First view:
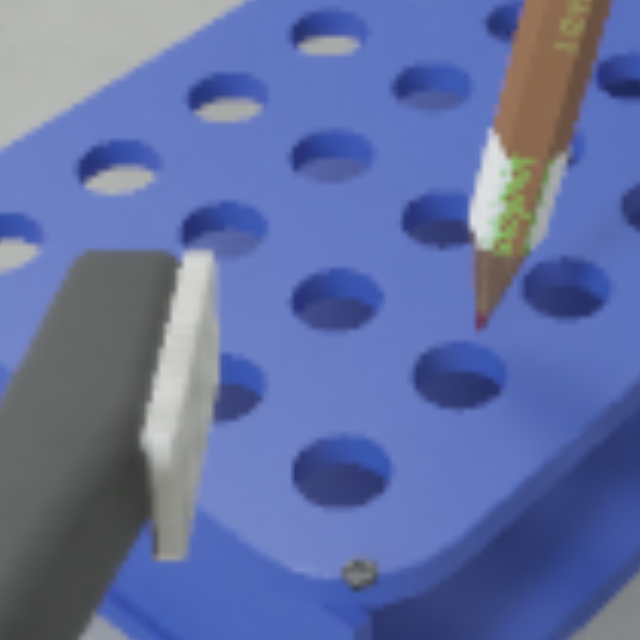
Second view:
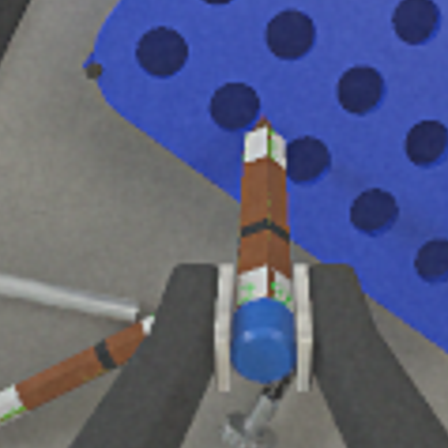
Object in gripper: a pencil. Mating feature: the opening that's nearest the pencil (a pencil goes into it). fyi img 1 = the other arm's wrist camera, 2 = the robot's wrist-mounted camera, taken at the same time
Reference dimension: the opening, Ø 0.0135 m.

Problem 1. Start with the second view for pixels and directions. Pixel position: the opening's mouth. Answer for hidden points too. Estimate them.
(235, 107)
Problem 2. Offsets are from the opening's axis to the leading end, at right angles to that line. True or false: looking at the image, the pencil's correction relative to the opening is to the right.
False
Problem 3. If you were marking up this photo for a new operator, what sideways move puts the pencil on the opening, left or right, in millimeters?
Left, 7 mm
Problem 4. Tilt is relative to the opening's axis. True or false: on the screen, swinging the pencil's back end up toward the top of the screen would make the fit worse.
False
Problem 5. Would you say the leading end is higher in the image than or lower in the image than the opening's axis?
Lower
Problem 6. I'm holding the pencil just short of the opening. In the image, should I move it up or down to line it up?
up
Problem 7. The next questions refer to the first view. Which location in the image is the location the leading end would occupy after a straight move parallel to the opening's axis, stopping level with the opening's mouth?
(478, 339)
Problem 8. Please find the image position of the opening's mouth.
(459, 375)
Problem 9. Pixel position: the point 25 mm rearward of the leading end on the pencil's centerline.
(511, 208)
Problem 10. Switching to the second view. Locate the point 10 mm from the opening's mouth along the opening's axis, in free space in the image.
(237, 113)
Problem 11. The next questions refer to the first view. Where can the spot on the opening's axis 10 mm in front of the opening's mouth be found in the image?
(458, 322)
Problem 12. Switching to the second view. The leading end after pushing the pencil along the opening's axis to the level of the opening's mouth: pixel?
(262, 116)
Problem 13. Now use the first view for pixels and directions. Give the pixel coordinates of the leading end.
(478, 330)
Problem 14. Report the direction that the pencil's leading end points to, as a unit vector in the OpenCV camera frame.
[-0.17, 0.74, 0.65]
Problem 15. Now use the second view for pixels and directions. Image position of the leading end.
(263, 117)
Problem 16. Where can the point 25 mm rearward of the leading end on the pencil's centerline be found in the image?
(263, 154)
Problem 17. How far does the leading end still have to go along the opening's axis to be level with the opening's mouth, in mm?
2 mm
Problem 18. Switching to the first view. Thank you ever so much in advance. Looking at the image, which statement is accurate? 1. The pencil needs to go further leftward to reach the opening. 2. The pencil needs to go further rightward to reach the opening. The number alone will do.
1
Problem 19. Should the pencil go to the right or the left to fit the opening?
It should go to the left.
